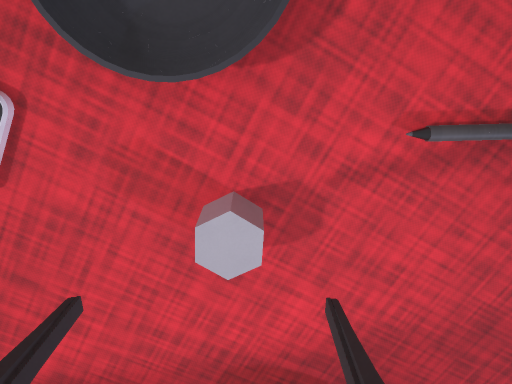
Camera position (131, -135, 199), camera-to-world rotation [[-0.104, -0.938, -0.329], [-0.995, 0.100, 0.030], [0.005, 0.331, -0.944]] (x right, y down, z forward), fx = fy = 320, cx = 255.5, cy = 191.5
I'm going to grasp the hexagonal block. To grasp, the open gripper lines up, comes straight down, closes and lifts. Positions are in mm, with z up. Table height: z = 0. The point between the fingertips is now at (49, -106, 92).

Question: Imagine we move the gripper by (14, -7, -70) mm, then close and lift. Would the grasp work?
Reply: No

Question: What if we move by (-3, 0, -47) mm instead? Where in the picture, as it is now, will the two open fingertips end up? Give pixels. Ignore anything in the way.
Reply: (128, 250) and (307, 252)

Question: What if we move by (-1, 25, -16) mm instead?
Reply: (47, 286) and (264, 288)

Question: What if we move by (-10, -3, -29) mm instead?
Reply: (123, 280) and (319, 282)

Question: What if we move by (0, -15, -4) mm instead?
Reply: (124, 293) and (360, 294)
